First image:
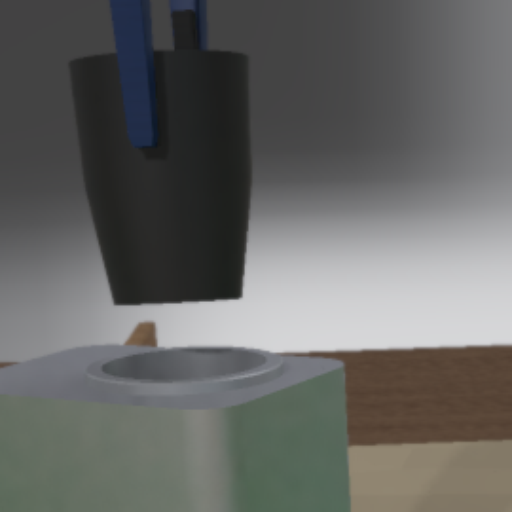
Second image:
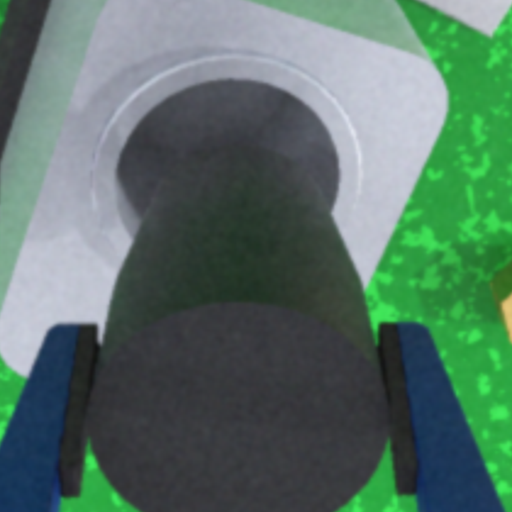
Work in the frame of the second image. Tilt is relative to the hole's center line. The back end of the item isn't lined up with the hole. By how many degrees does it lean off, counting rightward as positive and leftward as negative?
-7°
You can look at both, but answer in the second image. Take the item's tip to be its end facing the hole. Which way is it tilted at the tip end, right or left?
right
